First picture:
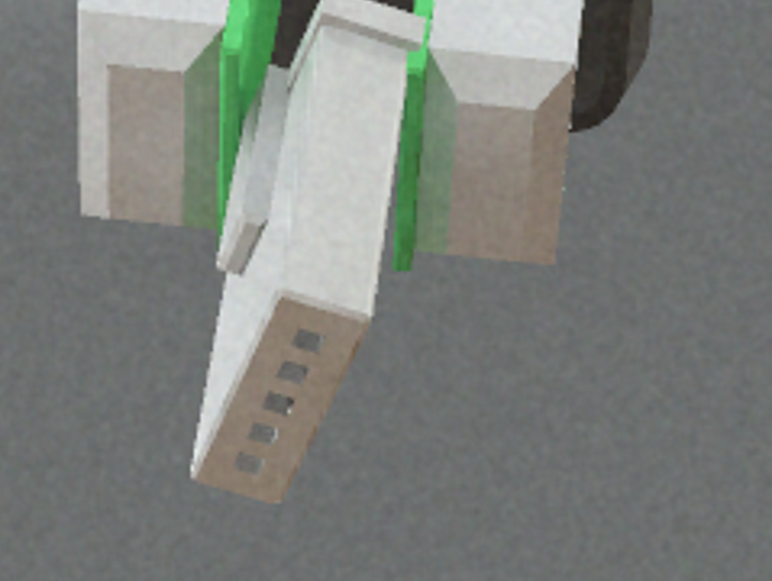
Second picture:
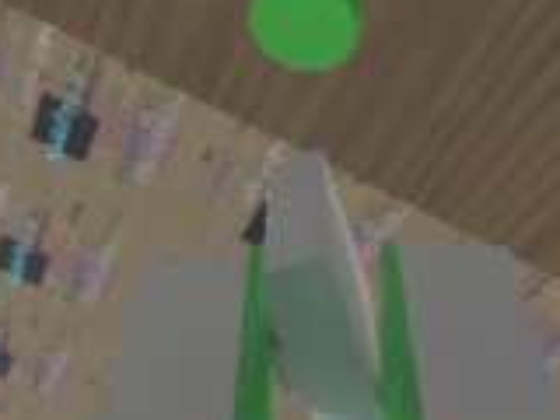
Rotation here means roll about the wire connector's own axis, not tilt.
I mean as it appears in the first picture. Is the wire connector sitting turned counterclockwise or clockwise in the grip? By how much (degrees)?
Clockwise, 16°

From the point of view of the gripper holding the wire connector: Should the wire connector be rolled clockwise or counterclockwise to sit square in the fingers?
Clockwise

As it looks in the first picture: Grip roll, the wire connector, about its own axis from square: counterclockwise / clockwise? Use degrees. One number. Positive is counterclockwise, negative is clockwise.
-16

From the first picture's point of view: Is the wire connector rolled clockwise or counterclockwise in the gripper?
Clockwise

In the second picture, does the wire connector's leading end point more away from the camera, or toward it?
Away
